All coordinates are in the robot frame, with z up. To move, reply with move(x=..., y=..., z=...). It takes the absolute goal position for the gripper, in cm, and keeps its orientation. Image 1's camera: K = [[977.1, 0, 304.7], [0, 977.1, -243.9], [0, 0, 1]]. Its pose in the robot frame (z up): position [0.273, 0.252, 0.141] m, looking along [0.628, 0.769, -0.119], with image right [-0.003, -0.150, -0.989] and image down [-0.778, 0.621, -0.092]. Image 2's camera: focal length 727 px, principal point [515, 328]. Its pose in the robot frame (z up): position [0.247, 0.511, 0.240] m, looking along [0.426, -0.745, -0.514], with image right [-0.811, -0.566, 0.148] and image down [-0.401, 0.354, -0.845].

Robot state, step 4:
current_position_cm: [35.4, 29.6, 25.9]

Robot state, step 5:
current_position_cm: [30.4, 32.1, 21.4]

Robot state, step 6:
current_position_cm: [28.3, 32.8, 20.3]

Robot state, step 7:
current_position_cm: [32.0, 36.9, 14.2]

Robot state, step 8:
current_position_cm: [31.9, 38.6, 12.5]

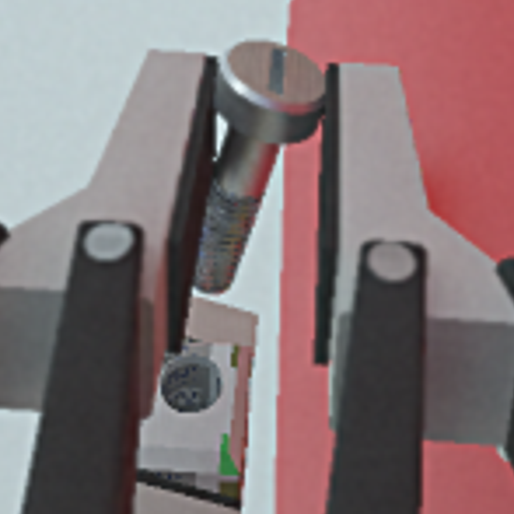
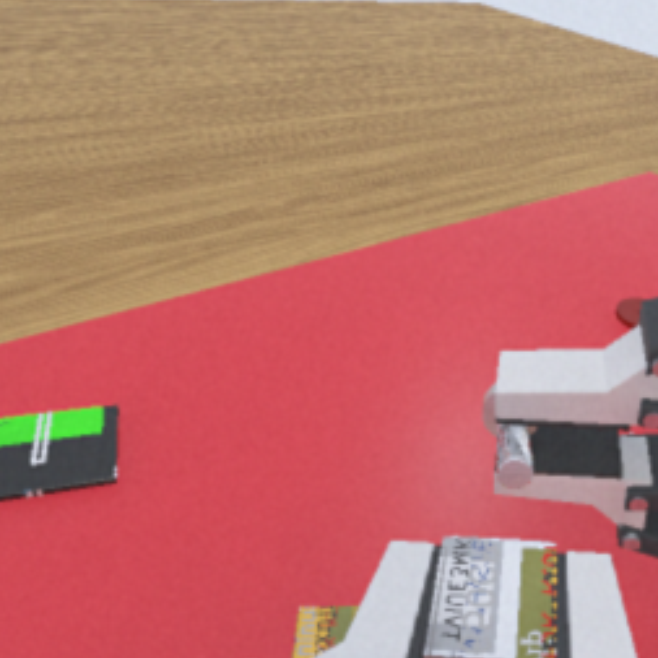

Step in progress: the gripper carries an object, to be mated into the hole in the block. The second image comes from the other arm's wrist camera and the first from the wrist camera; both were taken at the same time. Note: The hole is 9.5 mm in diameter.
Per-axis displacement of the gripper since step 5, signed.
[1.5, 6.5, -8.9]
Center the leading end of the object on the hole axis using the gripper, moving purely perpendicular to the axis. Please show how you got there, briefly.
Now at [31.9, 38.6, 12.5]
Move by [0.3, 0.2, 0.2]
x: 31.9 + 0.3 = 32.2
y: 38.6 + 0.2 = 38.8
z: 12.5 + 0.2 = 12.7
Answer: move(x=32.2, y=38.8, z=12.7)
